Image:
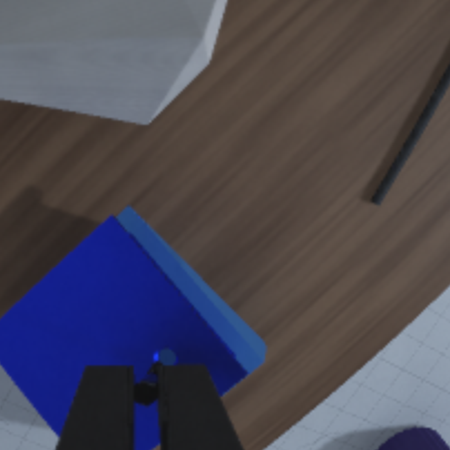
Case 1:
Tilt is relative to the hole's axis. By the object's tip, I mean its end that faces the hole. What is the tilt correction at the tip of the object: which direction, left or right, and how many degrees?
Right, 7°
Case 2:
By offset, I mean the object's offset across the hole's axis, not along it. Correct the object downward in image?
No
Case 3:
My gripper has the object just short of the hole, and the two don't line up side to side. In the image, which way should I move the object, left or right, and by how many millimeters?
Right, 1.6 mm
